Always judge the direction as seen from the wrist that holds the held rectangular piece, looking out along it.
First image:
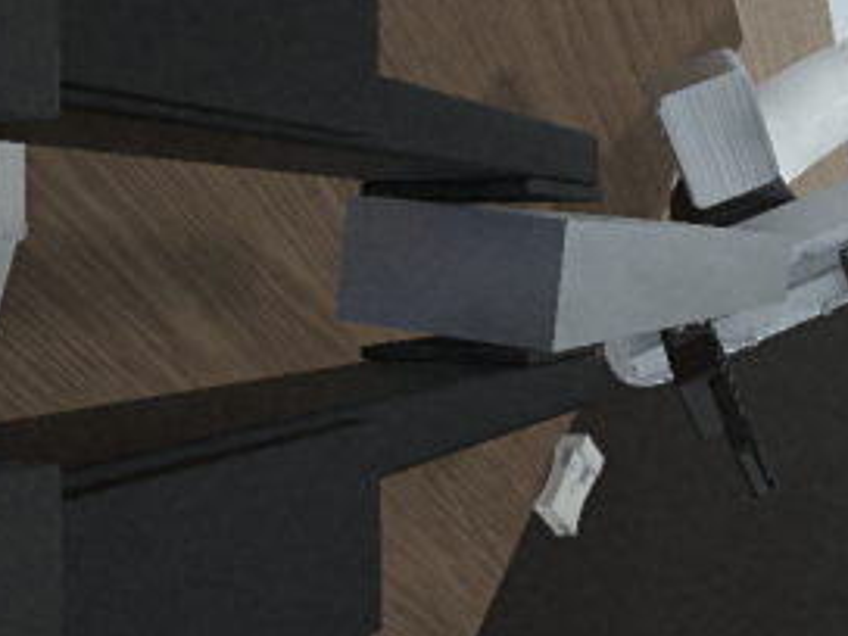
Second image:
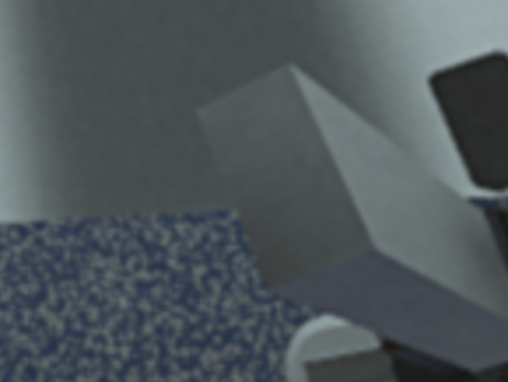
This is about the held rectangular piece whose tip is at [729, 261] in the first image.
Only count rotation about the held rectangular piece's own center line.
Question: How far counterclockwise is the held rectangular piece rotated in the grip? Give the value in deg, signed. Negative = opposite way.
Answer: -7
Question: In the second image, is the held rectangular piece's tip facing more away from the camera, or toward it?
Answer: toward
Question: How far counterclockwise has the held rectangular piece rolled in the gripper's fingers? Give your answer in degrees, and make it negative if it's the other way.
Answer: -7
